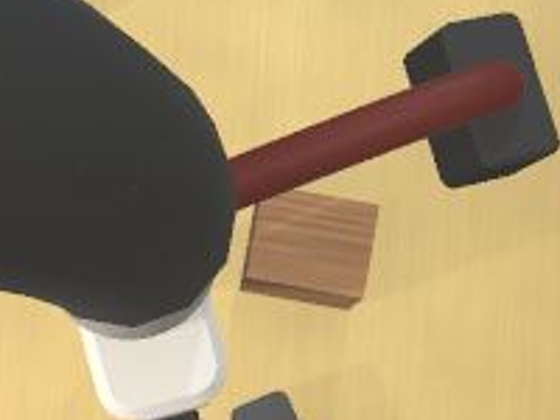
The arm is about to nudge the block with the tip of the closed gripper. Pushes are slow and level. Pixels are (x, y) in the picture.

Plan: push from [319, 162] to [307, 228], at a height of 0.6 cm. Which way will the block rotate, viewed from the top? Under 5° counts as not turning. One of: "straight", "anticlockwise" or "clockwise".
straight
